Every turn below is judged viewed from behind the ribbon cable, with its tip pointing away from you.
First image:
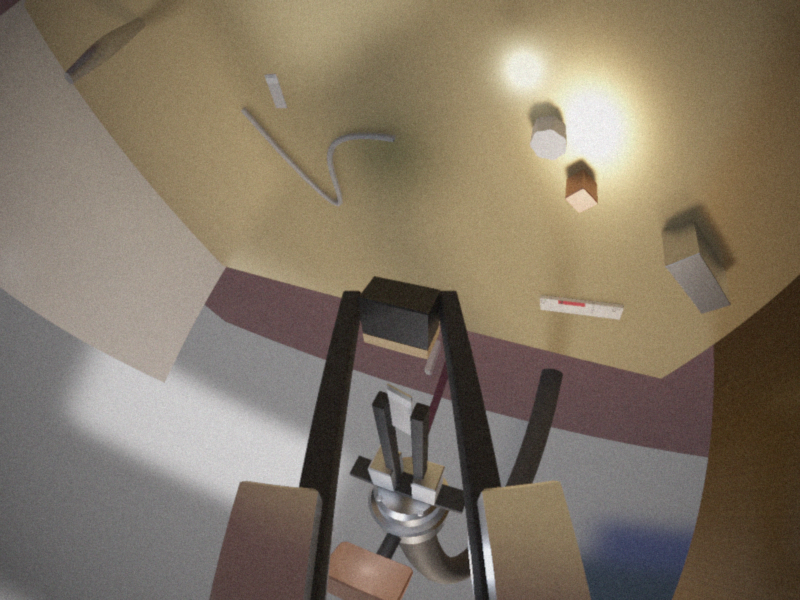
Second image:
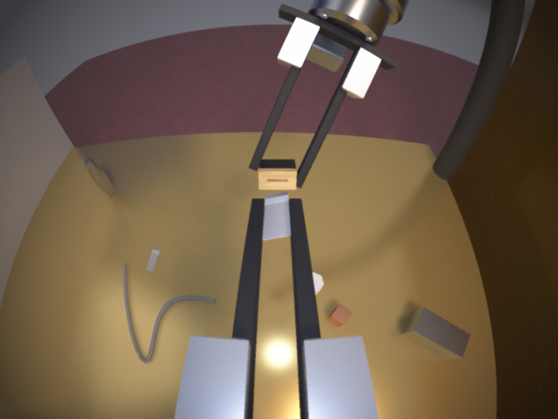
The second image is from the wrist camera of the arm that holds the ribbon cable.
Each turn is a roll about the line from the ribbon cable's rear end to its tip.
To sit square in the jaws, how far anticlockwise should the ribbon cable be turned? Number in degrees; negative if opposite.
-13

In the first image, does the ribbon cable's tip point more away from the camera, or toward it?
Toward

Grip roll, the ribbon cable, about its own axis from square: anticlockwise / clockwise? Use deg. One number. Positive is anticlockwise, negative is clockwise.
13
